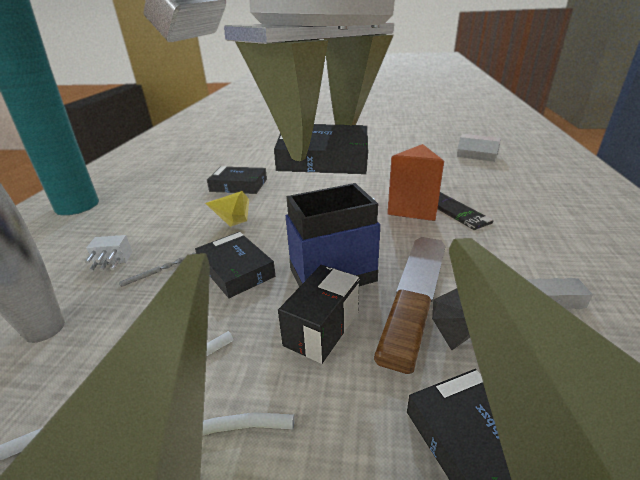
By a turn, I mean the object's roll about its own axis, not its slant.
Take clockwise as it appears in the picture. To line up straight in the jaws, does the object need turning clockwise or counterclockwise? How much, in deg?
29.3° clockwise

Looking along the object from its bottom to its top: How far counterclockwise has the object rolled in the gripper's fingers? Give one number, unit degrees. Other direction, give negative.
-29.3
